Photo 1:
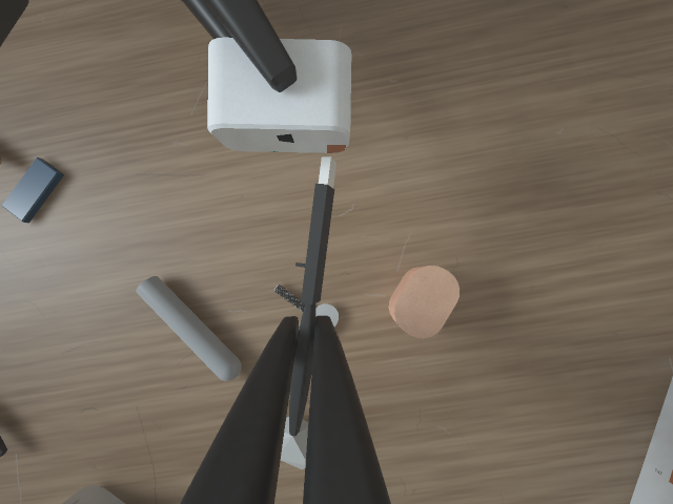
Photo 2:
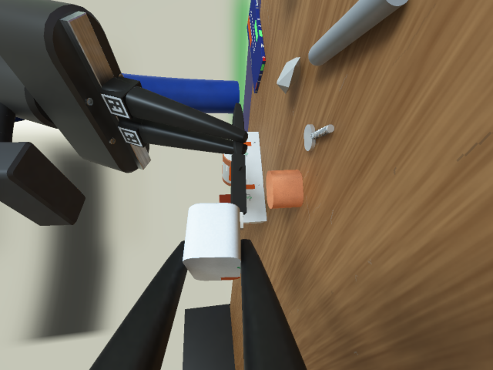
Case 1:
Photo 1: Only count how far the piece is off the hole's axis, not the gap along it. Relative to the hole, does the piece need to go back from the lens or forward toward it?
Forward toward the lens, 13.1 mm.
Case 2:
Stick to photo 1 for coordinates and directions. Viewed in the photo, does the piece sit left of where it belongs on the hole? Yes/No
No
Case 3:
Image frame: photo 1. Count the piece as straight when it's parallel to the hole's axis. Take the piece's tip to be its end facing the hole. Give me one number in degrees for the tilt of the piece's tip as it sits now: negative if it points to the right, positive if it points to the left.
-6°
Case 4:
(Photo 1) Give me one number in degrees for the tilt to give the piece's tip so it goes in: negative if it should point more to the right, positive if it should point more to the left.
+6°
